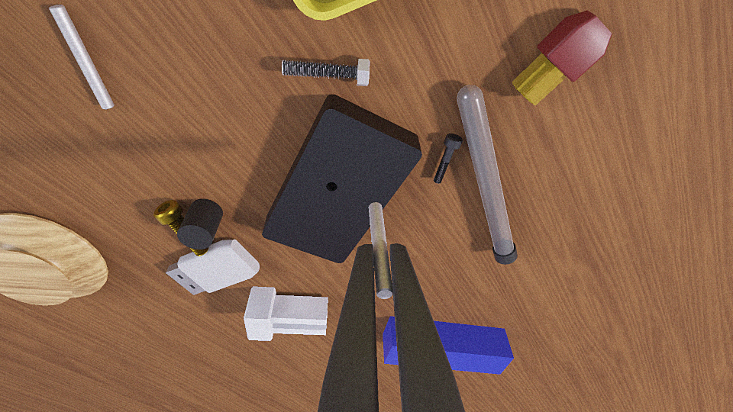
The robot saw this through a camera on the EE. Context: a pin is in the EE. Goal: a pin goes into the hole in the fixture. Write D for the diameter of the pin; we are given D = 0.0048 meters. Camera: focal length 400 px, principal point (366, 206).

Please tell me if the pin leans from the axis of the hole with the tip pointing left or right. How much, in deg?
left, 2.5°
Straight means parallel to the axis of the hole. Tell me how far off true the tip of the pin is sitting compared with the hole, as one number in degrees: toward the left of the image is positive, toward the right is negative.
2.5°
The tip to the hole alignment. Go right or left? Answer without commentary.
left
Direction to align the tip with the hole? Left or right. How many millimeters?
left, 18 mm
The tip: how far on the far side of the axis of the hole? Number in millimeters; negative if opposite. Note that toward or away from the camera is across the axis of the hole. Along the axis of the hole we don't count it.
-18
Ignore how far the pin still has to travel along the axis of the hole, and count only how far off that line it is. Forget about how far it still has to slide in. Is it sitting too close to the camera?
Yes
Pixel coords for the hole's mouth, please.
(331, 186)
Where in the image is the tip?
(375, 206)
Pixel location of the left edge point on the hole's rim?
(326, 186)
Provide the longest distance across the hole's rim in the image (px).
11 px
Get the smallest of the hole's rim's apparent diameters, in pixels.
9 px
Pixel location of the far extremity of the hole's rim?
(331, 191)
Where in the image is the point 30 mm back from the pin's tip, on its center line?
(382, 270)
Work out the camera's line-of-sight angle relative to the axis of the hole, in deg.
37.7°
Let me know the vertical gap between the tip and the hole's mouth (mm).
35 mm
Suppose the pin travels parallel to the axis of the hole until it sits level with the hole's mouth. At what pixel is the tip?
(372, 154)
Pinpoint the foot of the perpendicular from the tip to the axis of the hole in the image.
(326, 241)
